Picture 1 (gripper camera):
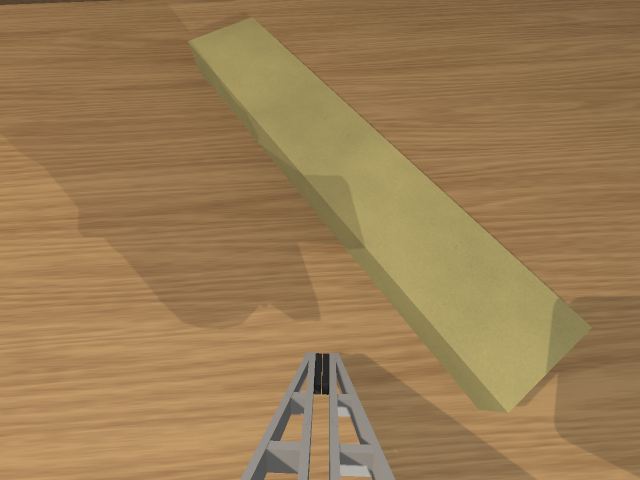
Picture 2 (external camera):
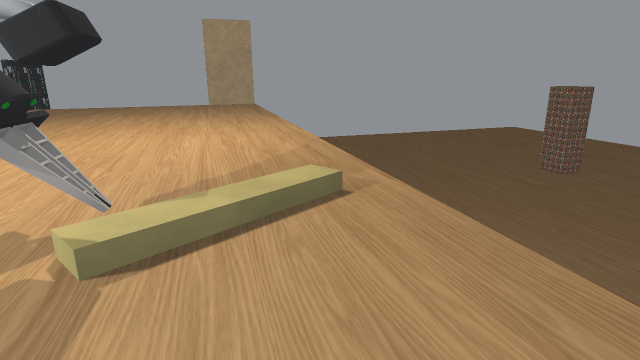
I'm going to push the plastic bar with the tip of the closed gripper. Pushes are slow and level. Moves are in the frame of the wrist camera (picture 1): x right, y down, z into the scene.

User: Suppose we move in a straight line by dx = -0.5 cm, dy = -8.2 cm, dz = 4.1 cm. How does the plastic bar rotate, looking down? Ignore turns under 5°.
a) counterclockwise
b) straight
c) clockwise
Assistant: b
